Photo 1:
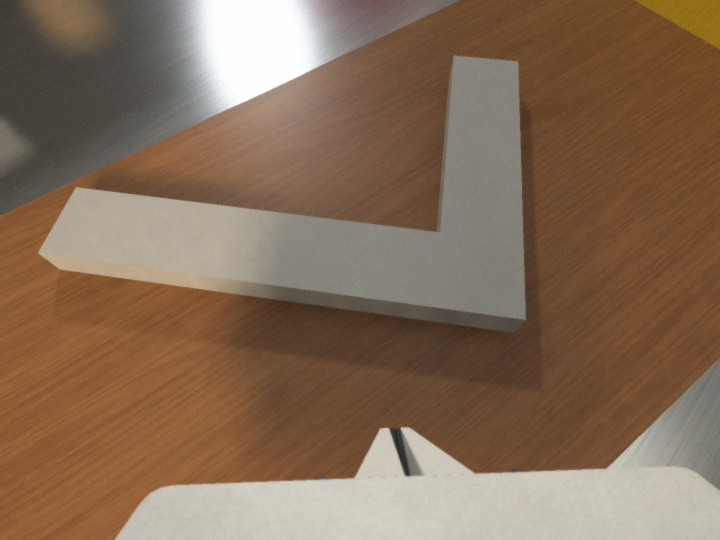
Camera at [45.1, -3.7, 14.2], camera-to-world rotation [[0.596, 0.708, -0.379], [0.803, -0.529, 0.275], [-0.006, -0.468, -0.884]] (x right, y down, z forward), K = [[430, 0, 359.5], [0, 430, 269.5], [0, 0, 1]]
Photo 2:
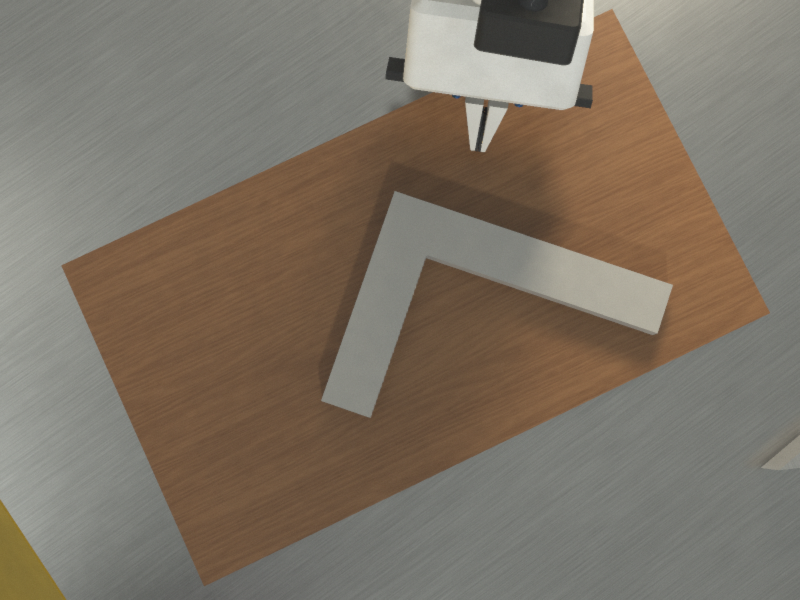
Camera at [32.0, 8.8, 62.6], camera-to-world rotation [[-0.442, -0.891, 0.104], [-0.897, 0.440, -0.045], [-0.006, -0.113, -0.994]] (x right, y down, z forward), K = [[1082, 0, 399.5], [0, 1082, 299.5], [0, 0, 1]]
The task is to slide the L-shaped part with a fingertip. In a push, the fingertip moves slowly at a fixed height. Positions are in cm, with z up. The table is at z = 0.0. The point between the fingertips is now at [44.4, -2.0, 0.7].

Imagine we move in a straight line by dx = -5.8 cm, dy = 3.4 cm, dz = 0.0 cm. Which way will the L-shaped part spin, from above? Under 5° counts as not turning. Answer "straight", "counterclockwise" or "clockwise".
straight

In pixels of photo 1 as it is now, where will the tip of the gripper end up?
[368, 242]

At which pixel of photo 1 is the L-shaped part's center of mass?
[363, 212]

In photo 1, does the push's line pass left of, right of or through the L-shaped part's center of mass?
Through it

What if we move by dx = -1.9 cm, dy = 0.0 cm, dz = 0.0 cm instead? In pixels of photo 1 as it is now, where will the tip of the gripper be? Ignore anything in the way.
[356, 384]

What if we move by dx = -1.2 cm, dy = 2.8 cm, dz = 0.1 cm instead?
[441, 348]

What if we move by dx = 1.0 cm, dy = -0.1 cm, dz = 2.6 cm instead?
[428, 463]
